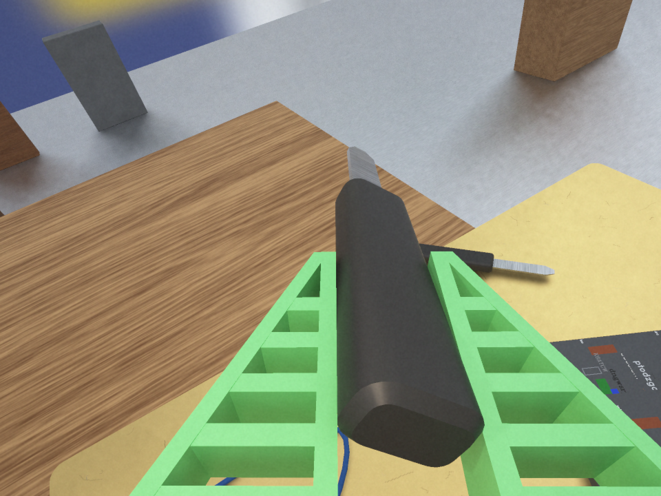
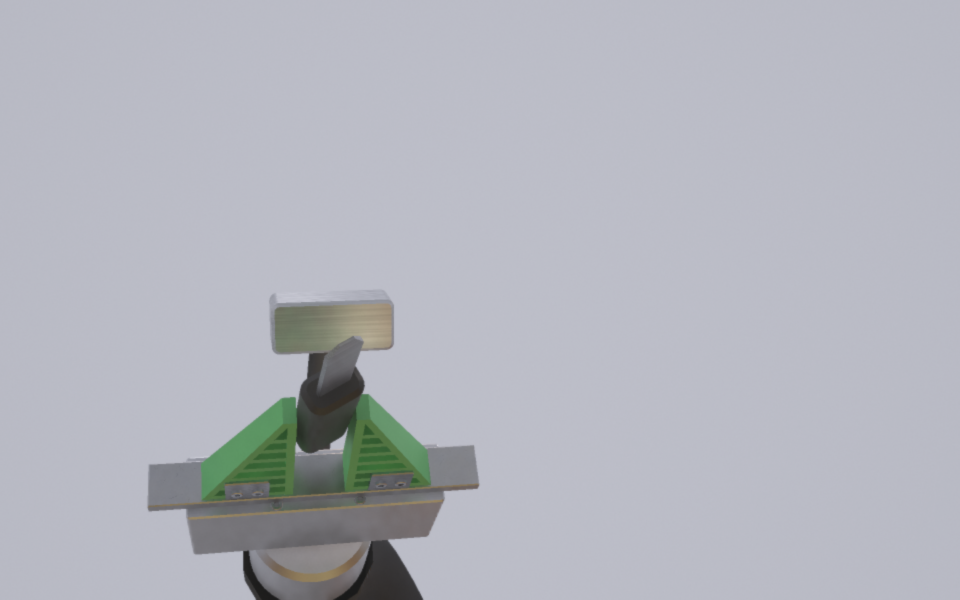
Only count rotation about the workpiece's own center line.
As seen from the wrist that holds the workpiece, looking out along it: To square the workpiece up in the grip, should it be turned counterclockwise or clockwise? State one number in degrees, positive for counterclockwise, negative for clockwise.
27.4

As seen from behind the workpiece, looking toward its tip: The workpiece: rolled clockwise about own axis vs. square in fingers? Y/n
yes

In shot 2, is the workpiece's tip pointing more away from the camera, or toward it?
toward
